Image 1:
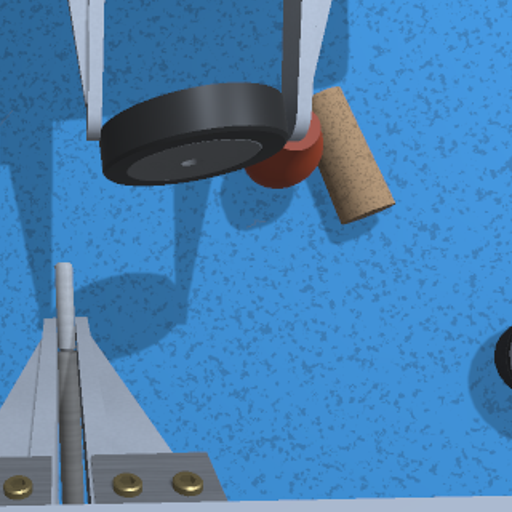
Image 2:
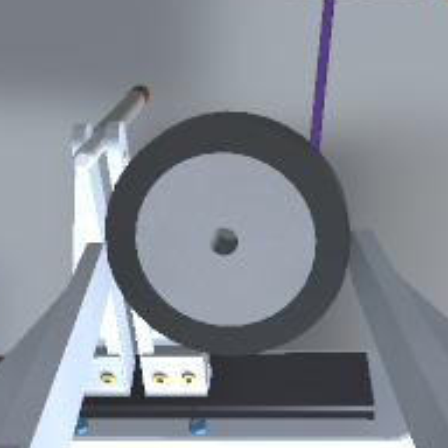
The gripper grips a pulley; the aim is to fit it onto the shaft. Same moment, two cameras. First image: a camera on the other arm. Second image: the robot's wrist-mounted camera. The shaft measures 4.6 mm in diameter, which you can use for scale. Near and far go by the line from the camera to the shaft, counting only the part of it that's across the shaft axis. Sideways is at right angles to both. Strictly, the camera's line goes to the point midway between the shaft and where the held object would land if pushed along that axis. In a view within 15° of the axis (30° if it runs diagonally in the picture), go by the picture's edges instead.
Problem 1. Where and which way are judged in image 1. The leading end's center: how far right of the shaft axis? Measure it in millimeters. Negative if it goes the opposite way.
32.9
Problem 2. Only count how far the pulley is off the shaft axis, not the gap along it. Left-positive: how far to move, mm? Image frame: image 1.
32.9 mm
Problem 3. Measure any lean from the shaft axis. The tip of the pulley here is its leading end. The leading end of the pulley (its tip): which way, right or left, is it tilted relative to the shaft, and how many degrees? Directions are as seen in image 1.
Right, 4.6°
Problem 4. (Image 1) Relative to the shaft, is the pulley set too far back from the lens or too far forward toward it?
Too far forward toward the lens, 5.1 mm.
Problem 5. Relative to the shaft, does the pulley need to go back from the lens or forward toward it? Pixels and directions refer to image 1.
Back from the lens, 5.1 mm.
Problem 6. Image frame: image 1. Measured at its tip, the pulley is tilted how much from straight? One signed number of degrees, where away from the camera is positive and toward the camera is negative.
-2.0°
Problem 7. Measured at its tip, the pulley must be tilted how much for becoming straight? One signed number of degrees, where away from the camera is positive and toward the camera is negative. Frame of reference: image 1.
+2.0°
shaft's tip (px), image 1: [63, 262]
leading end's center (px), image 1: [192, 162]
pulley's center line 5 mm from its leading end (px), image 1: [189, 142]
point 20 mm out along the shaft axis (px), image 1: [60, 185]
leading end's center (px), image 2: [230, 226]
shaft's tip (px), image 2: [82, 160]
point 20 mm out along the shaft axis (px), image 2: [60, 185]
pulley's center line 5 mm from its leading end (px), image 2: [227, 233]
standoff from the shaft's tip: 22.2 mm
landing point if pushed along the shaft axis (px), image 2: [234, 193]
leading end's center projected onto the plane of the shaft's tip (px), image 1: [196, 254]
